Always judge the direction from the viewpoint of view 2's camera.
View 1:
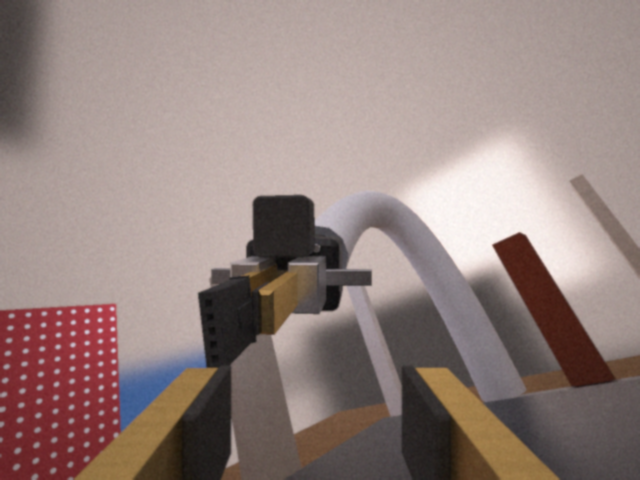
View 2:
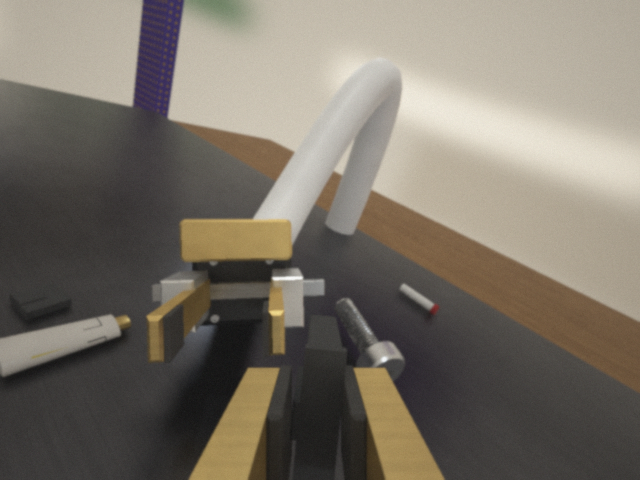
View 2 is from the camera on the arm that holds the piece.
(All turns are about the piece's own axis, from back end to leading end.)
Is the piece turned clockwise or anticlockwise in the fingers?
clockwise
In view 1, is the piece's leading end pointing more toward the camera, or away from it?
toward
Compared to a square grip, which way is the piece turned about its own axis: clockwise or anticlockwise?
clockwise
